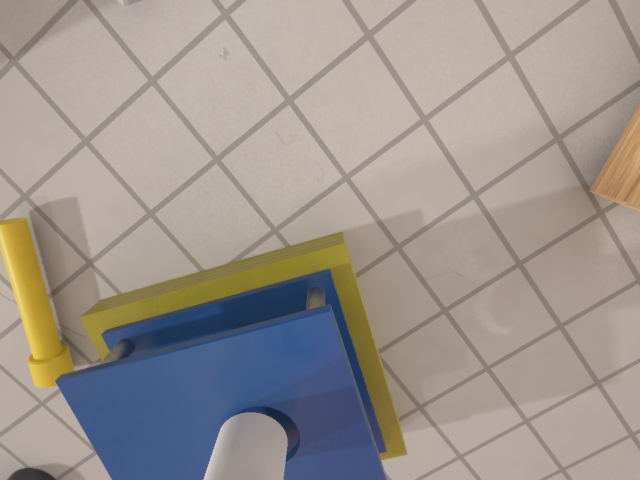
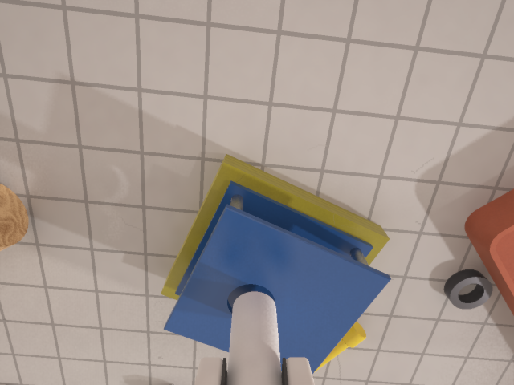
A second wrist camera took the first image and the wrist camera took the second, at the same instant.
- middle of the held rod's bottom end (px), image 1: x=253, y=440
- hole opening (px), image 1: x=262, y=437
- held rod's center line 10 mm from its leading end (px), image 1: x=245, y=475
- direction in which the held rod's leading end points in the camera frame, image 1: [0.03, -0.31, 0.95]
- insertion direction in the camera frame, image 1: [0.02, -0.31, 0.95]
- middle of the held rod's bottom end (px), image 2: x=254, y=308
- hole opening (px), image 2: x=251, y=303
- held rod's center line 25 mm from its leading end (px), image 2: x=254, y=365
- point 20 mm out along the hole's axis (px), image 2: x=250, y=345
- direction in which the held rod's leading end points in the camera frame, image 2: [0.00, -0.41, 0.91]
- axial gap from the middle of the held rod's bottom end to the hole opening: 1 mm
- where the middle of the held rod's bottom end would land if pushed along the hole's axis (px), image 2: x=254, y=306
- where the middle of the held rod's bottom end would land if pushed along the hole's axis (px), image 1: x=253, y=436

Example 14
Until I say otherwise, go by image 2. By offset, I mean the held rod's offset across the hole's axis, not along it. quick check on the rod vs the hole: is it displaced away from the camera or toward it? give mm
away from the camera, 2 mm

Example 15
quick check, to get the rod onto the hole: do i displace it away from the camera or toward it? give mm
toward the camera, 2 mm

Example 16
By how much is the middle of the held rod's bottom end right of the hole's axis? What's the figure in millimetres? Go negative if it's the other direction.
1

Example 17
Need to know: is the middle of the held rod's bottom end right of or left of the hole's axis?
right

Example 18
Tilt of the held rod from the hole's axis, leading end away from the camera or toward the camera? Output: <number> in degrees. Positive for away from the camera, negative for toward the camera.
0

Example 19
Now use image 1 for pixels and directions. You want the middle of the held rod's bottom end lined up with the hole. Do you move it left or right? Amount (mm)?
right, 2 mm

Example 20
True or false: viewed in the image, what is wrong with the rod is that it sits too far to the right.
False
